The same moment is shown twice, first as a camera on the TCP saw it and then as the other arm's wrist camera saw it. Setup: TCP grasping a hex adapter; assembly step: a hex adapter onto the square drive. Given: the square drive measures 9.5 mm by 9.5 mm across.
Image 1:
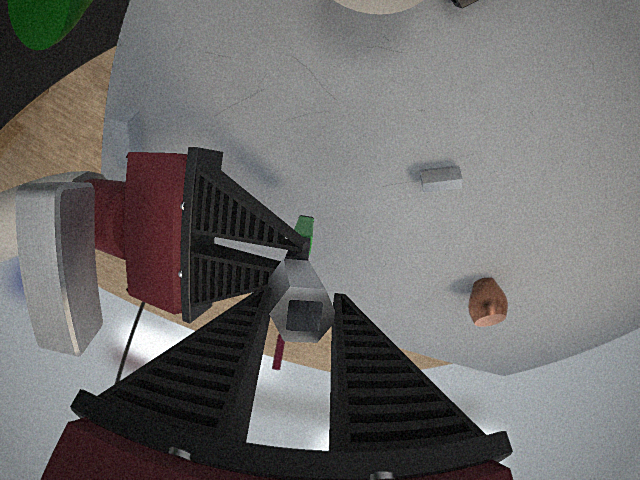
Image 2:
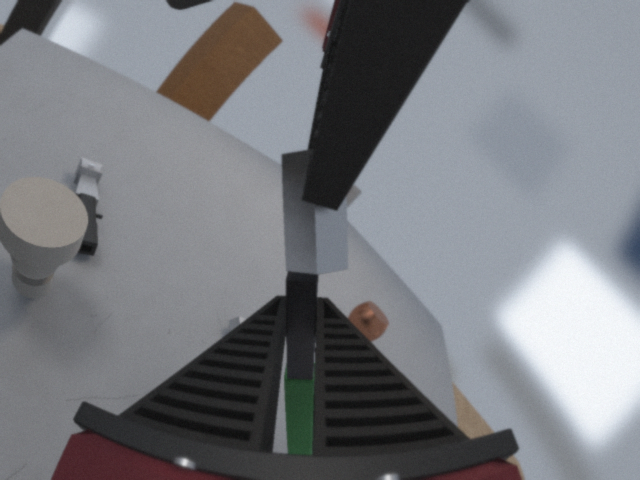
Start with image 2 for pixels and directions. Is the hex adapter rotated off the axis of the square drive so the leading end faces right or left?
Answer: right

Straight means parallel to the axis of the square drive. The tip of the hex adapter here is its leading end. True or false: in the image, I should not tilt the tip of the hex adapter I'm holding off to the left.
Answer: False

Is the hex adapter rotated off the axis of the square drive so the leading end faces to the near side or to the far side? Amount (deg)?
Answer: near side, 9°

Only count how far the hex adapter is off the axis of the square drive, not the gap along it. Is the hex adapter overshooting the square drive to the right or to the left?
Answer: right

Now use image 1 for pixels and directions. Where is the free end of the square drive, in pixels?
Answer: [295, 268]

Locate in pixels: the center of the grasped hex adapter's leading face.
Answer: [293, 280]

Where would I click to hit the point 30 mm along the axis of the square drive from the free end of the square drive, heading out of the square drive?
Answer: [288, 300]

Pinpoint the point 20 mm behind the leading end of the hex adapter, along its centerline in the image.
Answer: [299, 299]

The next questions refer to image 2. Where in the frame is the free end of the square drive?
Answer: [302, 274]

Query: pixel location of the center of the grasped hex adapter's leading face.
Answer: [317, 266]

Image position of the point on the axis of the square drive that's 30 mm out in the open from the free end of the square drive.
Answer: [305, 173]

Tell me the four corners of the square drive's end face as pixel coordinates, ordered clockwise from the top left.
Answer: [288, 268], [318, 269], [318, 281], [285, 280]

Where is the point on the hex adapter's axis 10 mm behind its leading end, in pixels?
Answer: [315, 233]

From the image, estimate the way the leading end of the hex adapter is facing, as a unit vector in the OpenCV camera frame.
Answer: [0.03, 0.99, 0.13]

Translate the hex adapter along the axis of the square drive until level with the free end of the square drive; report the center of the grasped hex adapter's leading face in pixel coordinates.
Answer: [316, 275]

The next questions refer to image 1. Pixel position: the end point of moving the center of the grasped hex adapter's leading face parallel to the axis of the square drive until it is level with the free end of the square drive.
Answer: [294, 278]

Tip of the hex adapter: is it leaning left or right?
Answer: Left.

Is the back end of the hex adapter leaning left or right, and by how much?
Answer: Right, 9°
